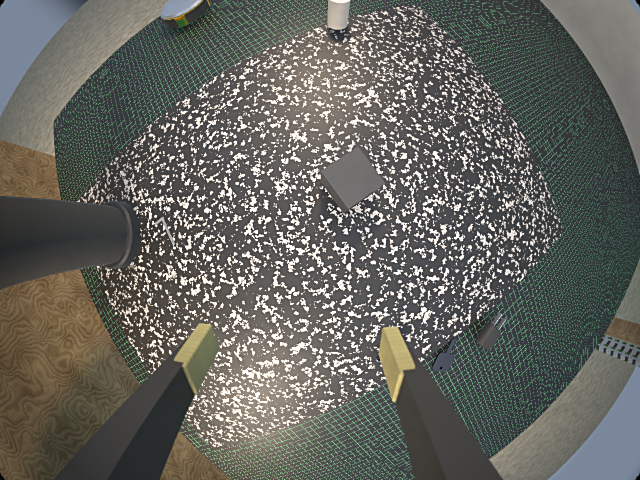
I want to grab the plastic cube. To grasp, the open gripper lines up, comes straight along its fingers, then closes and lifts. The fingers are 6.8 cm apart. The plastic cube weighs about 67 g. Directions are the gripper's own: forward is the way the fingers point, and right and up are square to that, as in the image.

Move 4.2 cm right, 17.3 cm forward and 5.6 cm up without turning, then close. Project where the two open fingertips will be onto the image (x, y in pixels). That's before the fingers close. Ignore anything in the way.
(318, 181) and (384, 182)

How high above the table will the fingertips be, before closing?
1.4 cm

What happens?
It's held firmly, and lifts cleanly.
